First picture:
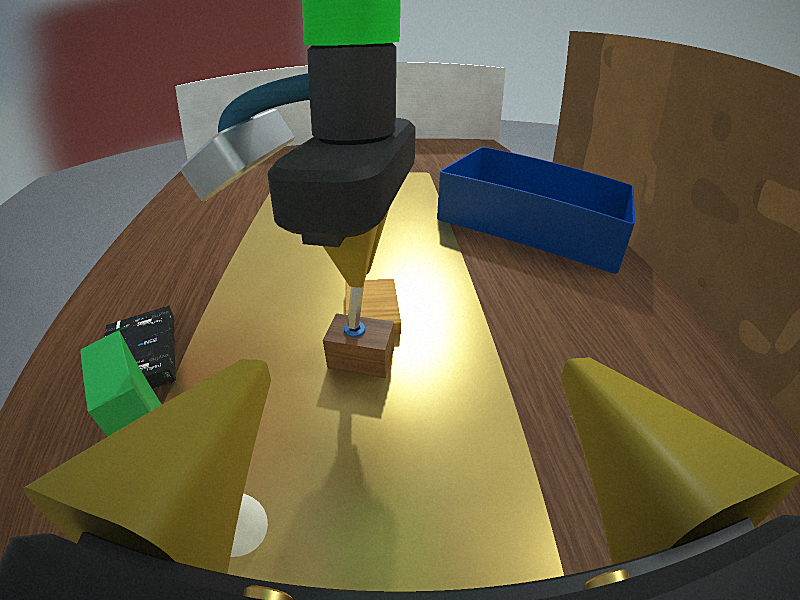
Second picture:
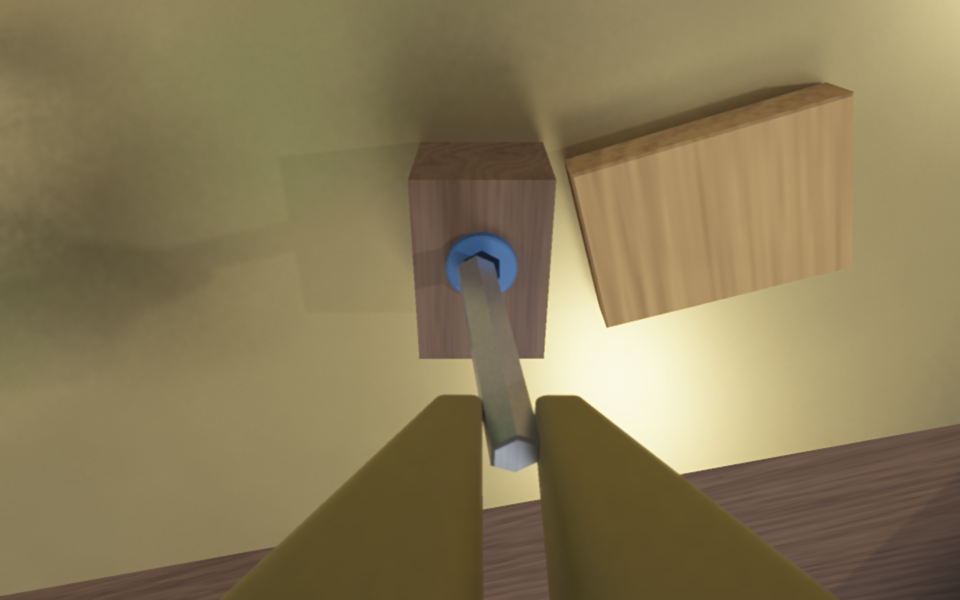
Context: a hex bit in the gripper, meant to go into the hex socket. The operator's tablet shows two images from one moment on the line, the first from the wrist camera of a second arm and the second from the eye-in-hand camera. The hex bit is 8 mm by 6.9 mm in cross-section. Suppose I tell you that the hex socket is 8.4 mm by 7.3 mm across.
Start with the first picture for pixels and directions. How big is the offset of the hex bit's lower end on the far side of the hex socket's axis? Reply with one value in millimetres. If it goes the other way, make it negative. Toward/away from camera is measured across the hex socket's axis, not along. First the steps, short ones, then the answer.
The first picture: leading end at (352, 326), hex socket at (354, 327)
The second picture: leading end at (475, 271), hex socket at (481, 269)
Let g be the gap along the axis, d the offset away from the first picture's camera, and s the offset to the right in the first picture
s ≈ -1.0 mm
In the first picture it looks 1.0 mm out along the axis: 0.75 g + 0.66 d = 1.0
In the second picture it looks -1.2 mm across the axis (right is positive): 0.94 d + 0.33 s = -1.2
Solving: g = 2.1 mm, d = -0.9 mm
Answer: -0.9
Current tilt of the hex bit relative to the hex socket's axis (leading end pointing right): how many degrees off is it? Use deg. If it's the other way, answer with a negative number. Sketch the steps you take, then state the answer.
Leading end at (352, 326)
20 mm back along its center line: (355, 300)
If it were straight, that would be at (350, 301)
The difference has a component of 5.1 px right
At about 1.61 px/mm, that's 5.1 / 1.61 = 3.2 mm
Its back end leans asin(3.2 / 20) = 9° that way, so its leading end points left
Answer: -9
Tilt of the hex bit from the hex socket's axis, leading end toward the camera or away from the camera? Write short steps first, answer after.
If it were straight, the hex bit would be seen about 49° from end-on
It's seen about 54° from end-on
Its back end leans 54 - 49 = 5° away from the camera, so its leading end points toward the camera
Answer: Toward
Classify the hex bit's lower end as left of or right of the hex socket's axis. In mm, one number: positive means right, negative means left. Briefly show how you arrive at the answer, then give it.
Leading end at (352, 326), hex socket at (354, 327)
Gap along the axis ≈ 2.1 mm
Pushed straight in, it lands at (353, 328)
Its miss has a component of 1.5 px left
Scale that way ≈ 1.53 px/mm
Offset = 1.5 / 1.53 = 1.0 mm
Answer: -1.0
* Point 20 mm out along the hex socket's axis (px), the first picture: (352, 303)
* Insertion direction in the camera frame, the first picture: [-0.01, 0.79, 0.61]
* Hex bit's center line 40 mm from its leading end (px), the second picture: (510, 429)
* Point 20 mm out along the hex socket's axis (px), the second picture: (482, 322)
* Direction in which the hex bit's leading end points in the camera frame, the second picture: [-0.13, -0.60, 0.79]
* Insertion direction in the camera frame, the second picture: [0.00, -0.50, 0.87]
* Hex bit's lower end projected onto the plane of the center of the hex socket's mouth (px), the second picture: (475, 266)
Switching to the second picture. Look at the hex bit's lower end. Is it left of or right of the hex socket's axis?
Left
